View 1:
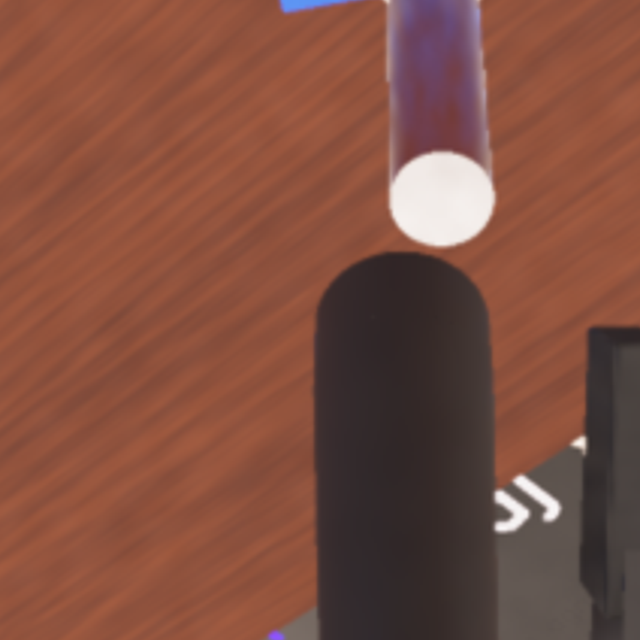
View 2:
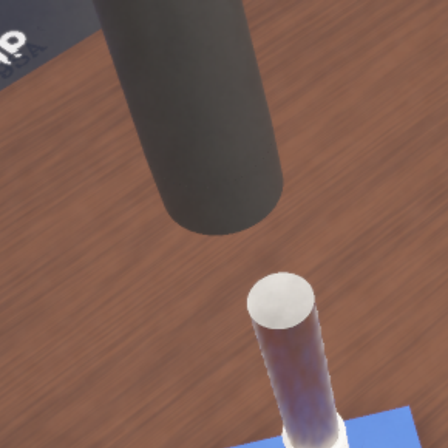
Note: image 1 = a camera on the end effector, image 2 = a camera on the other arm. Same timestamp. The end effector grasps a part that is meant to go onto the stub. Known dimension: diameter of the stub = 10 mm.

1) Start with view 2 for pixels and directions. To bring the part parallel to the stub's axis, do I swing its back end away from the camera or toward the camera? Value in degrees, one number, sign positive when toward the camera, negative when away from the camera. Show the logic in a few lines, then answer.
Leading end at (223, 188)
20 mm back along its center line: (186, 63)
If it were straight, that would be at (186, 63)
The difference has a component of 0.0 px toward the camera
At about 6.53 px/mm, that's 0.0 / 6.53 = 0.0 mm
Its back end leans asin(0.0 / 20) = 0° that way
Final answer: 0
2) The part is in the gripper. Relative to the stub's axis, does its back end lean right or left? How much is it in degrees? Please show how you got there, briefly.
Leading end at (223, 188)
20 mm back along its center line: (186, 63)
If it were straight, that would be at (186, 63)
The difference has a component of 0.0 px left
At about 9.33 px/mm, that's 0.0 / 9.33 = 0.0 mm
Its back end leans asin(0.0 / 20) = 0° that way
Final answer: 0 deg
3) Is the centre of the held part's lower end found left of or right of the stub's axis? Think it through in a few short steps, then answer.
Leading end at (223, 188), stub at (280, 300)
Gap along the axis ≈ 23.0 mm
Pushed straight on, it lands at (253, 291)
Its miss has a component of 23.9 px left
Scale that way ≈ 6.76 px/mm
Offset = 23.9 / 6.76 = 3.5 mm
Final answer: left
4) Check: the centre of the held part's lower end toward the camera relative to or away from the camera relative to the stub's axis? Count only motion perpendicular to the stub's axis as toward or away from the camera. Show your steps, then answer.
View 2: leading end at (223, 188), stub at (280, 300)
View 1: leading end at (402, 325), stub at (441, 200)
Let g be the gap along the axis, d the offset away from view 2's camera, and s the offset to the right in view 2
s ≈ -3.5 mm
In view 2 it looks 15.4 mm out along the axis: 0.57 g + 0.82 d + 0.02 s = 15.4
In view 1 it looks 10.3 mm out along the axis: 0.53 g - 0.83 d - 0.15 s = 10.3
Solving: g = 23.0 mm, d = 2.9 mm
Final answer: away
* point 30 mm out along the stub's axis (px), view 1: (450, 393)
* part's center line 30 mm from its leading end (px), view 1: (407, 556)
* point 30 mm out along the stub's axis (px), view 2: (245, 159)
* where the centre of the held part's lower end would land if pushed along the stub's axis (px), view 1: (399, 181)
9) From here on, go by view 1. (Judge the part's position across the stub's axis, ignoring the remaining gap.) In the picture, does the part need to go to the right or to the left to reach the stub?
It needs to go to the right.
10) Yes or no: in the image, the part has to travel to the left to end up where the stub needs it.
No
